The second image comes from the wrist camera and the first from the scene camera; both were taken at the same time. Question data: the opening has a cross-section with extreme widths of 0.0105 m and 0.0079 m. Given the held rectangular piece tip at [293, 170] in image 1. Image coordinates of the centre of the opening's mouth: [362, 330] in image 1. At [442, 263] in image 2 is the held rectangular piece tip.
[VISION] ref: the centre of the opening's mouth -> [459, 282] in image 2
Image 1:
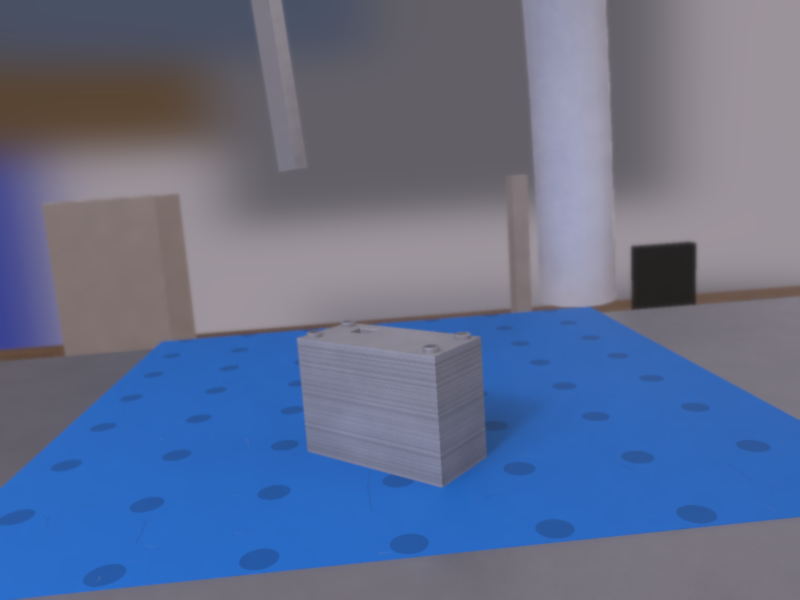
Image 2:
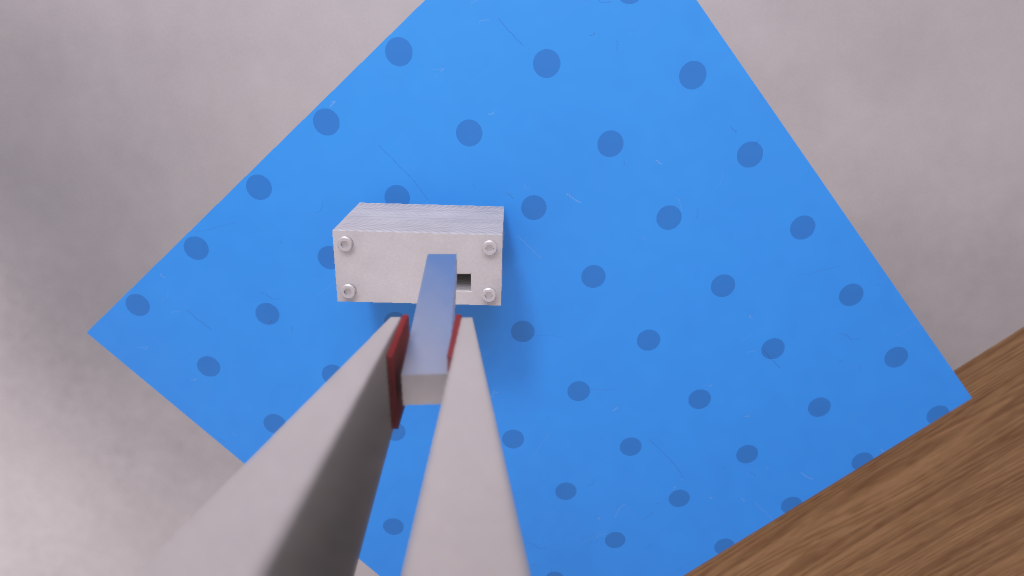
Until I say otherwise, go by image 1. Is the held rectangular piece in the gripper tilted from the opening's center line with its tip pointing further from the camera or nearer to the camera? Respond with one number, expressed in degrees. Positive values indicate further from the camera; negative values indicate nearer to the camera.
-1
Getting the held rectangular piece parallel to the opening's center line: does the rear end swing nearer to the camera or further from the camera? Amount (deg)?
1° nearer
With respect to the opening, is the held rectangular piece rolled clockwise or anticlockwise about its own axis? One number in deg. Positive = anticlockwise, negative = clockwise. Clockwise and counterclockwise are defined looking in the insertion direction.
2
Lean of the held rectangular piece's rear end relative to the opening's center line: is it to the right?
no
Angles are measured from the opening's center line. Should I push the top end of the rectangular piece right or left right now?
Right
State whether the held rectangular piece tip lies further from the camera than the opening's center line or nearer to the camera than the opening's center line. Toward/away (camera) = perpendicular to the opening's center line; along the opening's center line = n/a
nearer
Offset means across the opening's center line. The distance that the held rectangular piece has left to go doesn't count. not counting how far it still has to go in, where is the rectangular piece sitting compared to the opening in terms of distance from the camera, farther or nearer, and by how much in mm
nearer, 23.6 mm
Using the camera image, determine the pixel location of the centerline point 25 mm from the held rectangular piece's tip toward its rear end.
[282, 104]
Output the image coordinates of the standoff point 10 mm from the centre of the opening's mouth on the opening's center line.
[361, 308]
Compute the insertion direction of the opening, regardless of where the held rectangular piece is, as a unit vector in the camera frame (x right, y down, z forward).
[0.07, 0.98, 0.17]
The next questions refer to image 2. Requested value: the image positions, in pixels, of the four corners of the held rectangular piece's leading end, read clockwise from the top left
[427, 254], [456, 253], [457, 273], [428, 274]
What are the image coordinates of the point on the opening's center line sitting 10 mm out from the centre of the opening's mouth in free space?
[457, 290]
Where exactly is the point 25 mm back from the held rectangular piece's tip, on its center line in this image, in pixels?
[439, 289]
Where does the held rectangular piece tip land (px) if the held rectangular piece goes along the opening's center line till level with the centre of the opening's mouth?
[459, 209]
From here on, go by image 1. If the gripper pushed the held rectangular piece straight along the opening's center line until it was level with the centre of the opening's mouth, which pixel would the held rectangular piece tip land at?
[309, 348]
